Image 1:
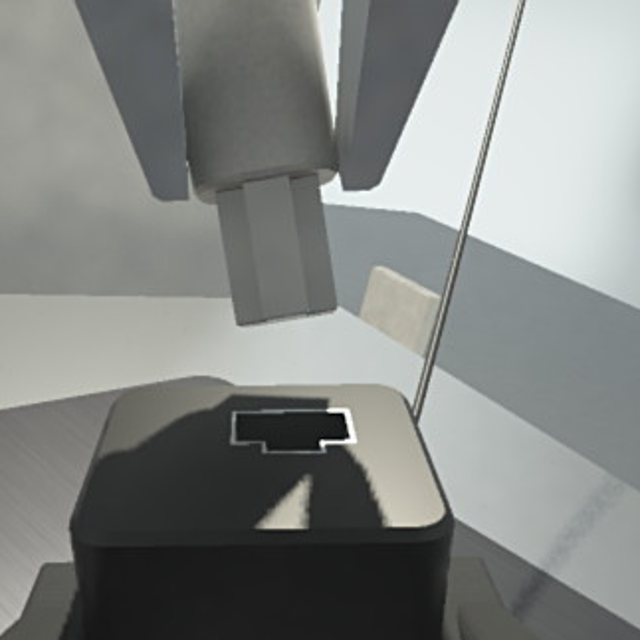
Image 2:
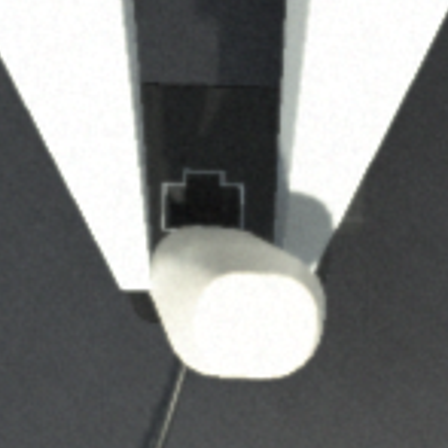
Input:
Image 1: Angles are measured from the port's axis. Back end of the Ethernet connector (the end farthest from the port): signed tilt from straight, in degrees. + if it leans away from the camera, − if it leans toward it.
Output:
22°
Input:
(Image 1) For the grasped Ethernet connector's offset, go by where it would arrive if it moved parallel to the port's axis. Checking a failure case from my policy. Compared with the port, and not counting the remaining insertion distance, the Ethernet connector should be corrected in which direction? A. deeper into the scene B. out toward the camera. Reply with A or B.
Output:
B
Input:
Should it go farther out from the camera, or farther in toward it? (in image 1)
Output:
Farther in toward the camera, 12 mm.
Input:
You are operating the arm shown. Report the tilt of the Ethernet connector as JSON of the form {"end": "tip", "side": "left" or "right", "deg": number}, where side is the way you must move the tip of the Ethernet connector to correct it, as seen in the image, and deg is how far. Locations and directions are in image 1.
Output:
{"end": "tip", "side": "left", "deg": 9}
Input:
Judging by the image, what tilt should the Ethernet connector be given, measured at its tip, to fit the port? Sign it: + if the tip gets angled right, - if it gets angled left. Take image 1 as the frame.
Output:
-9°
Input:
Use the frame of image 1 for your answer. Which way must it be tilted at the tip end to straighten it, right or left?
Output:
left
